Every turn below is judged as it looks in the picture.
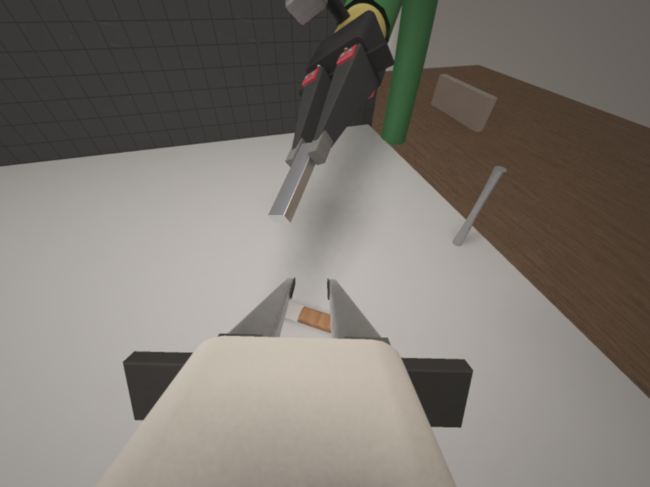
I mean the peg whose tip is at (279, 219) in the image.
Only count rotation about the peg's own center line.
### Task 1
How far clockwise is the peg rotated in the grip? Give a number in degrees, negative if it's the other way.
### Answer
13
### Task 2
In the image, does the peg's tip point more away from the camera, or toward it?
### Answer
Toward
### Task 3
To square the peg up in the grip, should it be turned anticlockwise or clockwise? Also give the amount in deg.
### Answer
Anticlockwise, 13°
